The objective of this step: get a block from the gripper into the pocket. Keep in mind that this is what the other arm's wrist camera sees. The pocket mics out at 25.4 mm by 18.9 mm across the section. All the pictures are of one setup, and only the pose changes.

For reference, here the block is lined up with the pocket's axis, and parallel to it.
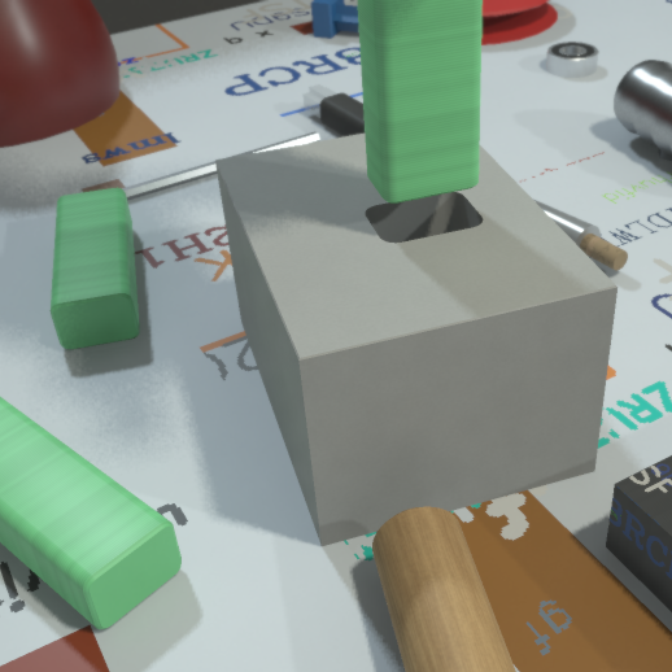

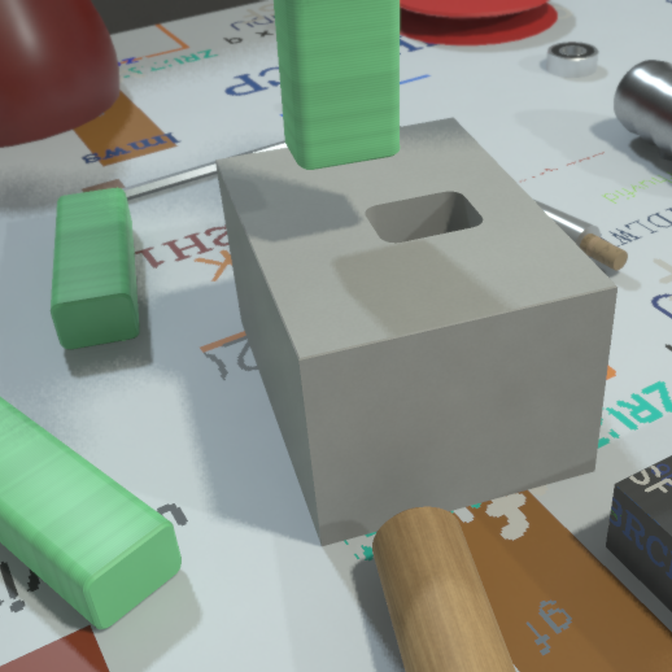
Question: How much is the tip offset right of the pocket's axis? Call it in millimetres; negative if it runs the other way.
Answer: -17.9
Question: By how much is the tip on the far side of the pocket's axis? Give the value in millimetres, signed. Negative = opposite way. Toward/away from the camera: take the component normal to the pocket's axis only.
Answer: -3.5
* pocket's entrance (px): (423, 216)

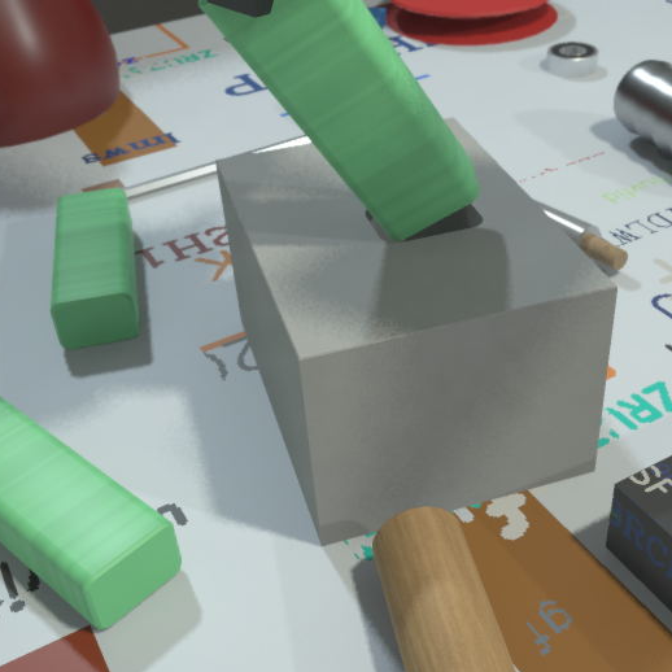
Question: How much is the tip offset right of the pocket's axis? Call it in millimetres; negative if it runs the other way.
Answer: 2.4
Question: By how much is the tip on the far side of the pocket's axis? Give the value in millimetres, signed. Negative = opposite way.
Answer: -4.6
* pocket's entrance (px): (423, 216)

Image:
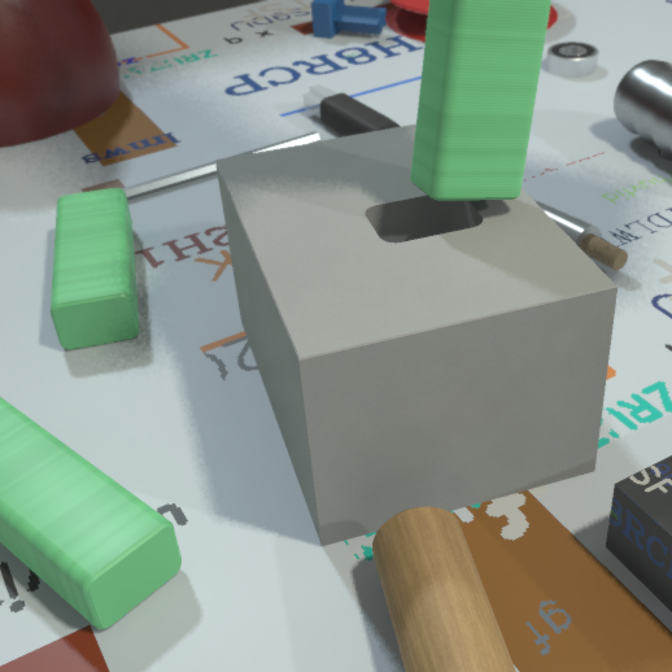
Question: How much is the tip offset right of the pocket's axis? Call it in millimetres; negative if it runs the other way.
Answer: 9.7
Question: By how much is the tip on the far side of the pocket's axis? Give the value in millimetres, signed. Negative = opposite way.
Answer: 2.8
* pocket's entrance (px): (423, 216)

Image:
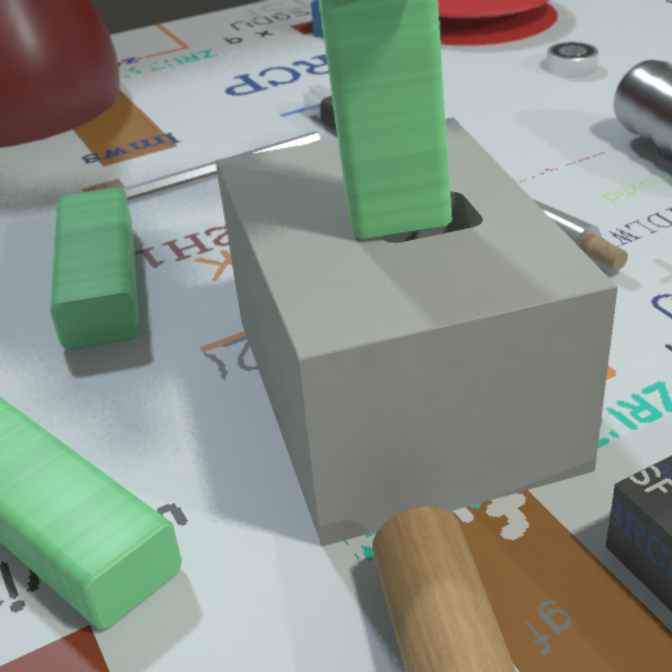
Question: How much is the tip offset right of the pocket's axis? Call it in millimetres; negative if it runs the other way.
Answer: -5.7
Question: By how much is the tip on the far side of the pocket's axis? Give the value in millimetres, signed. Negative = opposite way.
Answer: -2.1
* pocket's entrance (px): (423, 216)

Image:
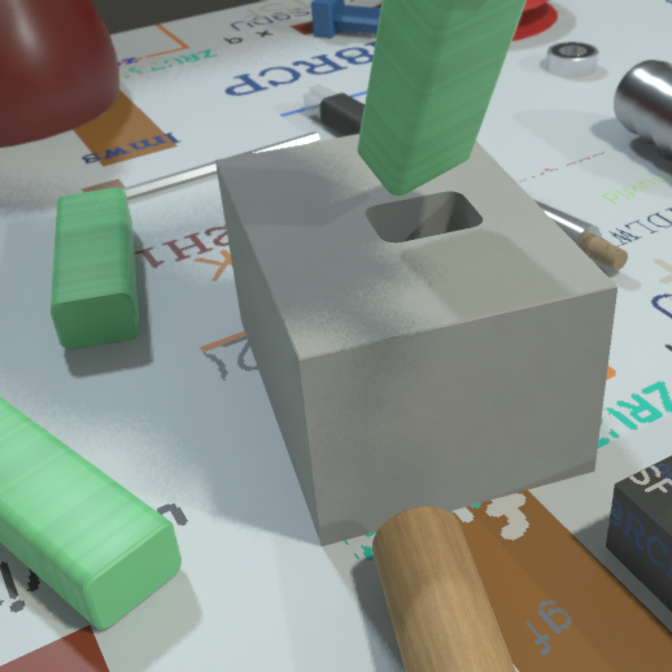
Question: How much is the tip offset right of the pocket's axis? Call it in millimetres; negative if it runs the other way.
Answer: -1.8
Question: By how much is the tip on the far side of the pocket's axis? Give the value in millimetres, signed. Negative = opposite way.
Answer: 0.4
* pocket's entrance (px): (423, 216)

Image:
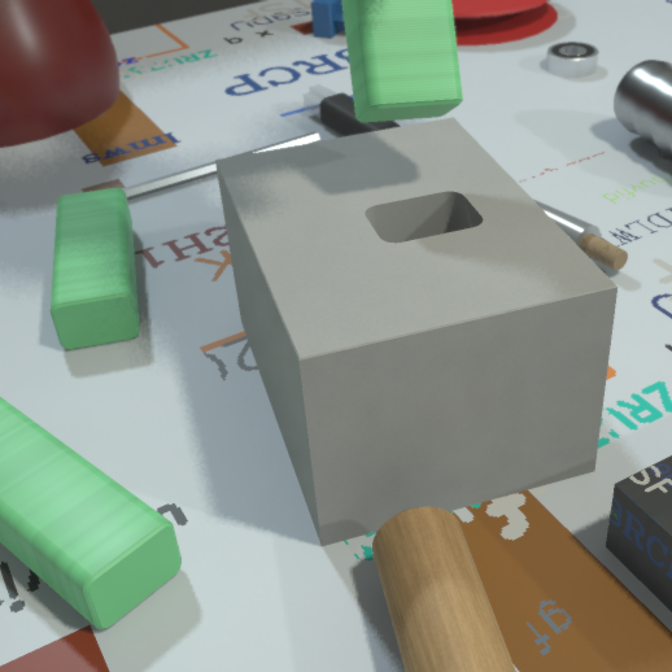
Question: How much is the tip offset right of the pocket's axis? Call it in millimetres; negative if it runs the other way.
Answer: -2.8
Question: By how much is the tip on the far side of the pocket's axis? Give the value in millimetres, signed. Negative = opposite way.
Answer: 13.6
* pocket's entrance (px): (423, 216)

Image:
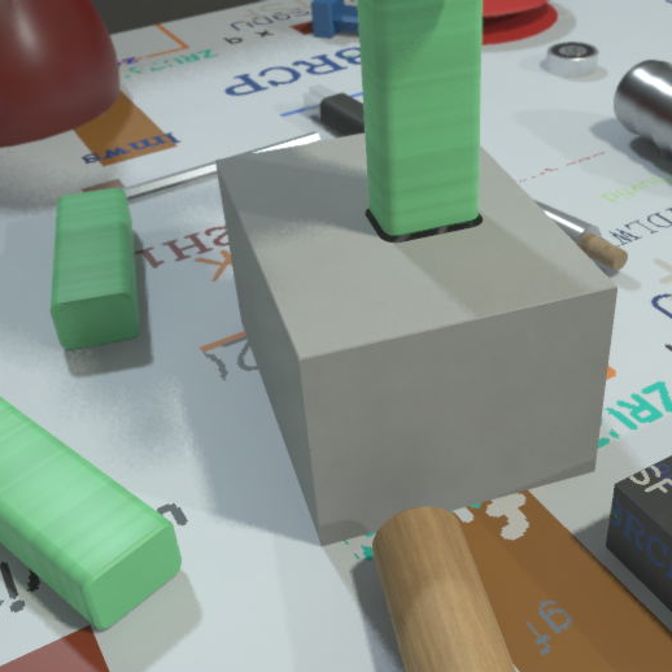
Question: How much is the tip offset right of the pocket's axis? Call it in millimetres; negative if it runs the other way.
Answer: 0.0
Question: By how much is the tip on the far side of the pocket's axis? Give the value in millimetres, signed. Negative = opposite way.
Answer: -0.1
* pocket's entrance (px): (423, 216)
